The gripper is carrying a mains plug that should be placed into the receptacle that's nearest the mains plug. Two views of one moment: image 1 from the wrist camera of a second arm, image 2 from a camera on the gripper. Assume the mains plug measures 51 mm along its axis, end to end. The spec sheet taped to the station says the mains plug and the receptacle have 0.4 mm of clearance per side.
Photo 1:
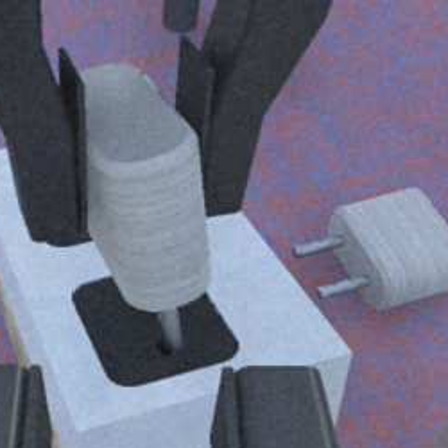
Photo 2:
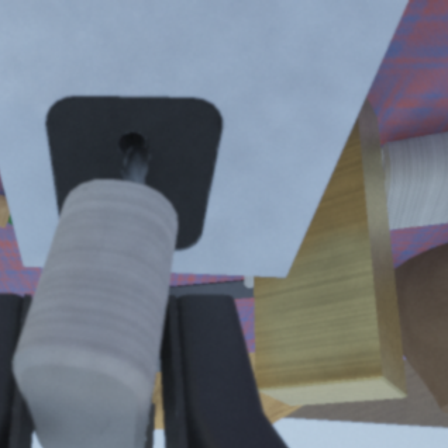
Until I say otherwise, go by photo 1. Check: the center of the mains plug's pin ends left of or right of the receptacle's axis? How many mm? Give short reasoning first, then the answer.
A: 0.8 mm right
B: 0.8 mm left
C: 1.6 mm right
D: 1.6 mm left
Tip at x=158, y=320, receptacle at x=151, y=319
Gap along the axis ≈ 0.5 mm
Pushed straight in, it lands at x=158, y=322
Its miss has a component of 6.7 px right
Scale that way ≈ 4.31 px/mm
Offset = 6.7 / 4.31 = 1.6 mm
=> C
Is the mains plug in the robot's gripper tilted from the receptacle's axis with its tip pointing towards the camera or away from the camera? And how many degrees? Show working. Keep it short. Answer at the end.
Tip at x=158, y=320
50 mm back along its center line: x=121, y=115
If it were straight, that would be at x=152, y=110
The difference has a component of 1.2 px towards the camera
At about 2.68 px/mm, that's 1.2 / 2.68 = 0.4 mm
Its back end leans asin(0.4 / 50) = 0° that way
=> 0°
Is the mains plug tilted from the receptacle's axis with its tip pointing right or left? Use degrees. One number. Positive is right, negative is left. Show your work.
Tip at x=158, y=320
50 mm back along its center line: x=121, y=115
If it were straight, that would be at x=152, y=110
The difference has a component of 30.8 px left
At about 5.5 px/mm, that's 30.8 / 5.5 = 5.6 mm
Its back end leans asin(5.6 / 50) = 6° that way, so its tip points right
=> 6
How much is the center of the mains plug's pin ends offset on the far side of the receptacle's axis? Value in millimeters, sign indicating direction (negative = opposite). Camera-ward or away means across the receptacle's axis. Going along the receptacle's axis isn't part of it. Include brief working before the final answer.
Photo 1: tip at x=158, y=320, receptacle at x=151, y=319
Photo 2: tip at x=136, y=193, receptacle at x=131, y=185
Let g be the gap along the axis, d the offset away from photo 1's camera, and s the offset to the right in photo 1
s ≈ 1.6 mm
In photo 1 it looks -0.3 mm out along the axis: 0.76 g + 0.65 d = -0.3
In photo 2 it looks 1.5 mm out along the axis: 0.68 g - 0.7 d + 0.21 s = 1.5
Solving: g = 0.6 mm, d = -1.1 mm
=> -1.1
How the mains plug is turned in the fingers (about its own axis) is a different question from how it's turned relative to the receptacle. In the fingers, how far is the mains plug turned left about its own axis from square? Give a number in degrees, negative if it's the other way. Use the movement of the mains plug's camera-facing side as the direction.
-2
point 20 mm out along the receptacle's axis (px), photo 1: x=149, y=247
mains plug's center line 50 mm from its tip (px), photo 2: x=85, y=422
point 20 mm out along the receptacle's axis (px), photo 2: x=125, y=264
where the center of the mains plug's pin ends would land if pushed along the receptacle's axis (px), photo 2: x=137, y=191
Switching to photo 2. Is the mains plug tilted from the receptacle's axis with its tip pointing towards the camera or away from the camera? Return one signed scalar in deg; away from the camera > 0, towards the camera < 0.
1
